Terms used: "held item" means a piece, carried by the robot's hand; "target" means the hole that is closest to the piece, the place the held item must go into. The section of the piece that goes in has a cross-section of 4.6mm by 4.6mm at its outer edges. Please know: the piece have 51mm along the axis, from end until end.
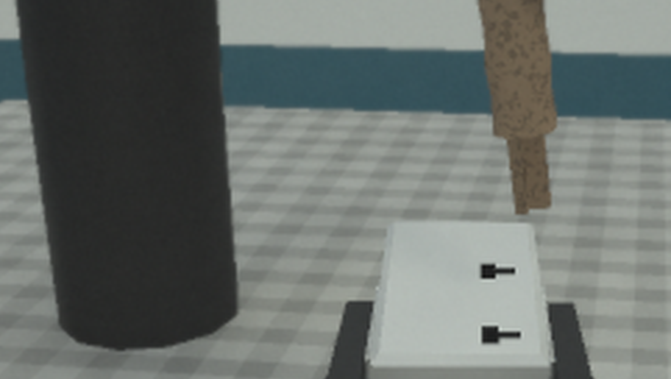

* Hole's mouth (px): [501, 335]
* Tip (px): [534, 207]
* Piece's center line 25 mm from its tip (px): [513, 22]
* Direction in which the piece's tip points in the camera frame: [0.12, 0.89, 0.43]
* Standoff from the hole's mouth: 0.0176 m
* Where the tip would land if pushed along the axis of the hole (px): [530, 323]
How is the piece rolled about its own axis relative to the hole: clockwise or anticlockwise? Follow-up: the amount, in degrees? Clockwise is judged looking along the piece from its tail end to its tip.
Hard to tell from this view: probably between 22.0° clockwise and 15.0° anticlockwise. I'd look again from closer, or from another side.
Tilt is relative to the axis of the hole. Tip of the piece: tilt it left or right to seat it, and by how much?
Left by 7.5°
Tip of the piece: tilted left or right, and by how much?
Right by 7.5°
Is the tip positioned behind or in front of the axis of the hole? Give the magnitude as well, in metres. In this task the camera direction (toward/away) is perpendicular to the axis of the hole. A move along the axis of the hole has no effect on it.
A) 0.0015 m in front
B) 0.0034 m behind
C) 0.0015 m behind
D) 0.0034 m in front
B
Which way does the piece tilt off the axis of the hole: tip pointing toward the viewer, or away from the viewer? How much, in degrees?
0.0°
